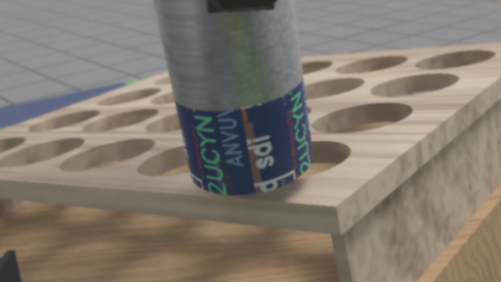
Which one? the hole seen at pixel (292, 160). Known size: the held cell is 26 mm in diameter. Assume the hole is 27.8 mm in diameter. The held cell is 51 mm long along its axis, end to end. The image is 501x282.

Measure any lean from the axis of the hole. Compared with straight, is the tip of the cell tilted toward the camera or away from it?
The tip is tilted 10.7° away from the camera.

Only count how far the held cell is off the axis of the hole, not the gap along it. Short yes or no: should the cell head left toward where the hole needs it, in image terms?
No

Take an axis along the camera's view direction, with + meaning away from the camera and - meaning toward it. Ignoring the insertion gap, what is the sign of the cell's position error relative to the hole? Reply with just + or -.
-

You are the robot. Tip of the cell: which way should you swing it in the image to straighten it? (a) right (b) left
a
